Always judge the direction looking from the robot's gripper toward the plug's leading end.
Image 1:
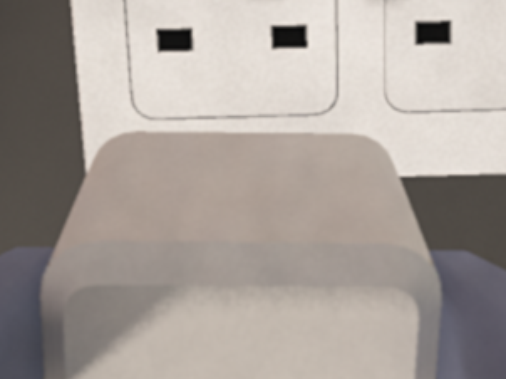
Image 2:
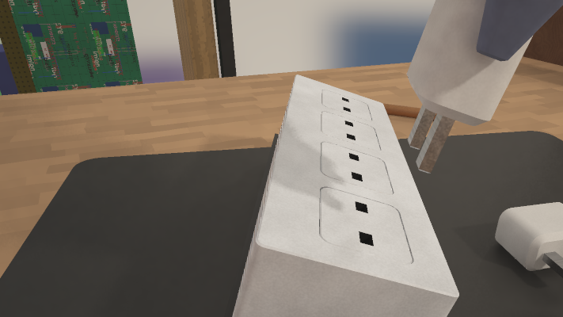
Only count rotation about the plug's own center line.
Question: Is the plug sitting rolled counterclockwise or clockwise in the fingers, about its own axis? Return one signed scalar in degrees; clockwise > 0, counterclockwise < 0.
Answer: 0.0
